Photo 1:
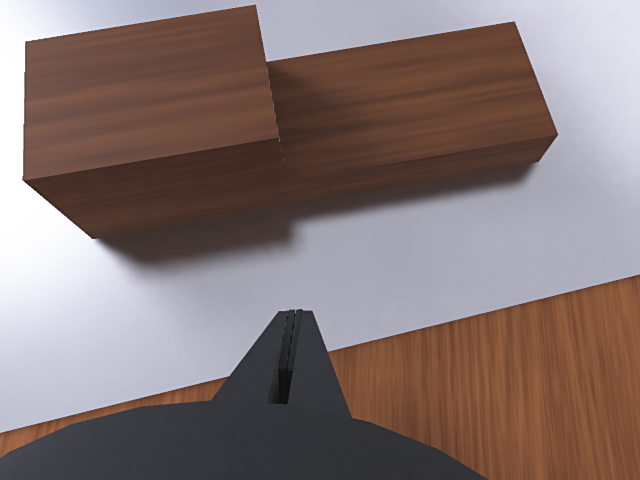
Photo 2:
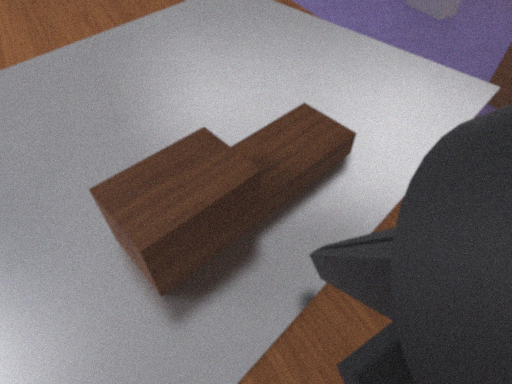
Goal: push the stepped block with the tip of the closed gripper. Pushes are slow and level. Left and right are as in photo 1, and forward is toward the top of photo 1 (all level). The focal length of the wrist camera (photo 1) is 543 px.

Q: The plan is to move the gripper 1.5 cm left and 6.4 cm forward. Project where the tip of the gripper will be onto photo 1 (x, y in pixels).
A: [252, 121]

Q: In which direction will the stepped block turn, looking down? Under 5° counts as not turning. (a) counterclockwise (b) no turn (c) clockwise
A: b

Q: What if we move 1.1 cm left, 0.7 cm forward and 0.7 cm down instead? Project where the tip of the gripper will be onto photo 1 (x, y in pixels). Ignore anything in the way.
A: [259, 309]

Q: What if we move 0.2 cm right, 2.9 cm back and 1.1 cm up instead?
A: [299, 447]
